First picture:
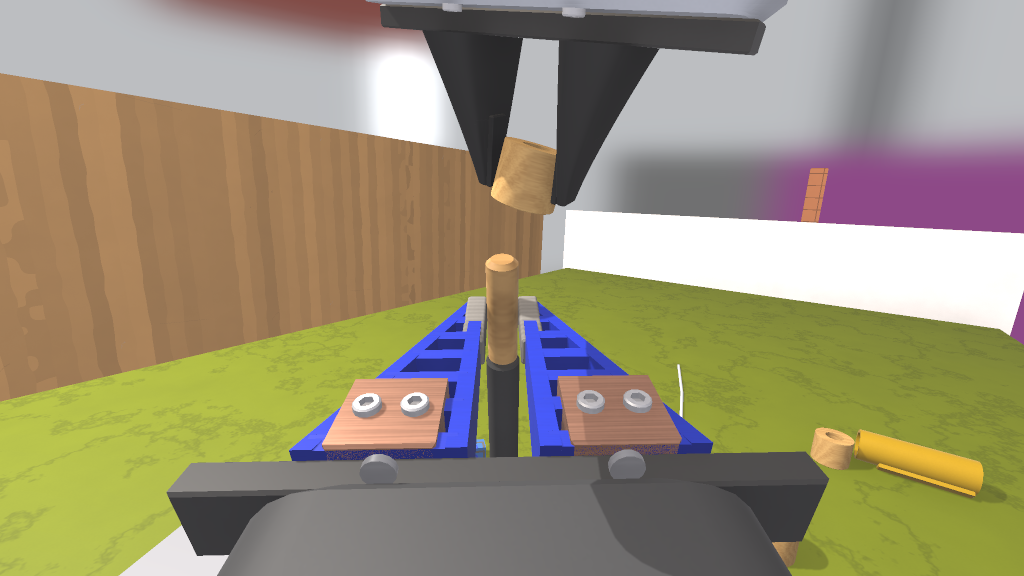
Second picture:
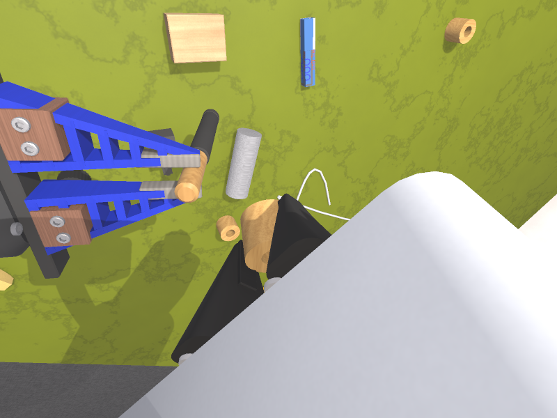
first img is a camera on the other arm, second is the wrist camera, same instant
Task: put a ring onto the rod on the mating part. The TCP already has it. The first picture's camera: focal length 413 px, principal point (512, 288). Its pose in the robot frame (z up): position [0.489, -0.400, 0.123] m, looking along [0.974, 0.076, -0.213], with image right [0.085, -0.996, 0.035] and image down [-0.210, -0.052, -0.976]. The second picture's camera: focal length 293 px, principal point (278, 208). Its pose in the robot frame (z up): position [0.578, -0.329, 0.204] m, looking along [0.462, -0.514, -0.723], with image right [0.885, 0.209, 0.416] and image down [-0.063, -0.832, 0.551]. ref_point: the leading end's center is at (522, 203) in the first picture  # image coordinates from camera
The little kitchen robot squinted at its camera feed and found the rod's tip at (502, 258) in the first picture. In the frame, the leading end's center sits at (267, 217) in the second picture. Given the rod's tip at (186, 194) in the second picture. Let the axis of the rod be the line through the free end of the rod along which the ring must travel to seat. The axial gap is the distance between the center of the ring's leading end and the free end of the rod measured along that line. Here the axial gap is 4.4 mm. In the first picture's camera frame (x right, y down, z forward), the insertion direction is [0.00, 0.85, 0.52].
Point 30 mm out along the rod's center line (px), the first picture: (501, 142)
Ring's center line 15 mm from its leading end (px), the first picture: (535, 157)
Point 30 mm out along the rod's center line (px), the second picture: (169, 246)
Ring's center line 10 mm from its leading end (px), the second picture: (271, 238)
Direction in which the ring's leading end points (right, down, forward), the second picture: [-0.17, -0.74, 0.65]
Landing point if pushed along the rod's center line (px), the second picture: (266, 211)
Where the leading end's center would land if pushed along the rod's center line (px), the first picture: (521, 215)
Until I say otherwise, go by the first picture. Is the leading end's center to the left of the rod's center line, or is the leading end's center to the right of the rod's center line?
Right
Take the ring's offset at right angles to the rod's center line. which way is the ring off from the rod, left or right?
right
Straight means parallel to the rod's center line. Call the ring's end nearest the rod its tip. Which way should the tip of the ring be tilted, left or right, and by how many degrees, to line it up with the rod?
Right, 15 degrees
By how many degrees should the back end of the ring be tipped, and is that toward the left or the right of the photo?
15°, toward the left.
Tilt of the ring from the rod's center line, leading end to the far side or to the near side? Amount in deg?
Near side, 6°
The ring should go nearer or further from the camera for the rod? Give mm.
Nearer, 31.1 mm.
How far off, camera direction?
31.1 mm too far from the camera.
